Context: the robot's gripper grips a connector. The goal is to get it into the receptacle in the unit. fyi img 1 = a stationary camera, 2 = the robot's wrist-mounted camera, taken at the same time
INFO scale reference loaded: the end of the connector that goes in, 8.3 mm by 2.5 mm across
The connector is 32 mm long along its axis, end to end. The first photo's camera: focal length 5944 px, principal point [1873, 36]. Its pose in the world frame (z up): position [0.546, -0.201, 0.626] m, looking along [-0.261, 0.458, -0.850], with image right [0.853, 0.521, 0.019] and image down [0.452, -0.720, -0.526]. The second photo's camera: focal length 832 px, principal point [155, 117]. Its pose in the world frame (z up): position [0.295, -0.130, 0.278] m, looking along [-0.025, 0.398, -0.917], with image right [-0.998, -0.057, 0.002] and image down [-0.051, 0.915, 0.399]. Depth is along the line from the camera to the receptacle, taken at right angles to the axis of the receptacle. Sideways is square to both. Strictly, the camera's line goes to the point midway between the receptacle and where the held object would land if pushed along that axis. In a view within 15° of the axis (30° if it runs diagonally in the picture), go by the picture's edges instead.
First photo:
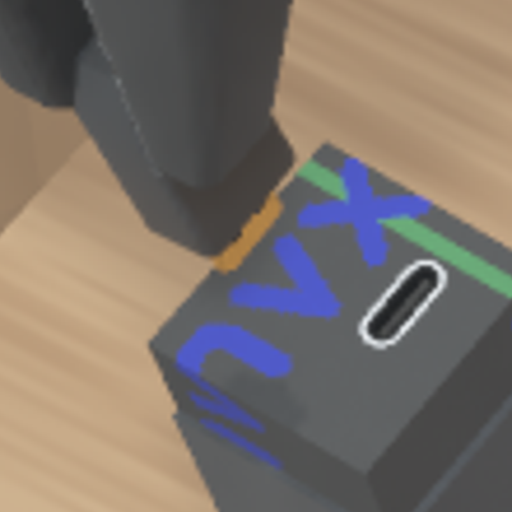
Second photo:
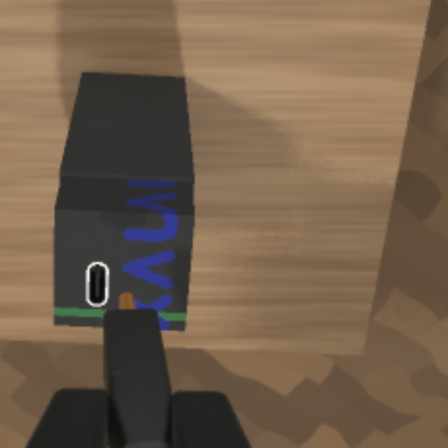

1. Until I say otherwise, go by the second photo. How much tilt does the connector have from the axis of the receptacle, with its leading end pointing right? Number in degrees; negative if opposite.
-6
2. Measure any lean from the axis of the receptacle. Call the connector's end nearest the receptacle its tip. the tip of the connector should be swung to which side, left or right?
right
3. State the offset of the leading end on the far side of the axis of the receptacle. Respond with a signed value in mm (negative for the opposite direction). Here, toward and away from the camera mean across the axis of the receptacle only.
-8.7
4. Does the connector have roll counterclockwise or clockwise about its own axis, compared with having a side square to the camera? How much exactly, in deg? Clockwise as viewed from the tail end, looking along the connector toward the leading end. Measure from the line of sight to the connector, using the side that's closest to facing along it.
clockwise, 7°
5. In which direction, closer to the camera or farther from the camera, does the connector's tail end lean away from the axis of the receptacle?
closer
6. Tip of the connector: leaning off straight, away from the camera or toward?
Away
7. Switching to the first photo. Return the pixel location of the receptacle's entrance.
[403, 303]
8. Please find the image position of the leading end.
[248, 235]
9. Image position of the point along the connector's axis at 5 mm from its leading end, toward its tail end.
[231, 206]
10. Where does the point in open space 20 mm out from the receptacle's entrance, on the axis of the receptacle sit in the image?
[360, 193]
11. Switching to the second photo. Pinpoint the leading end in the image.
[126, 313]
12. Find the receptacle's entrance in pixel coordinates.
[97, 284]
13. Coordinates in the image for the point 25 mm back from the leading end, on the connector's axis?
[140, 425]
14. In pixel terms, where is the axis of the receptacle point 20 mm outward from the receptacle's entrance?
[89, 355]
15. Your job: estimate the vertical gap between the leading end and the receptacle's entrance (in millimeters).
19.8 mm
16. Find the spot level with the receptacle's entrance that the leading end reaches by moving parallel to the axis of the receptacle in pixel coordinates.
[129, 246]
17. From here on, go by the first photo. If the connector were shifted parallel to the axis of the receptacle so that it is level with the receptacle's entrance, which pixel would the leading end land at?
[295, 344]
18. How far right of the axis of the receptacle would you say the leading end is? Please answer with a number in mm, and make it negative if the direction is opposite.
-10.2
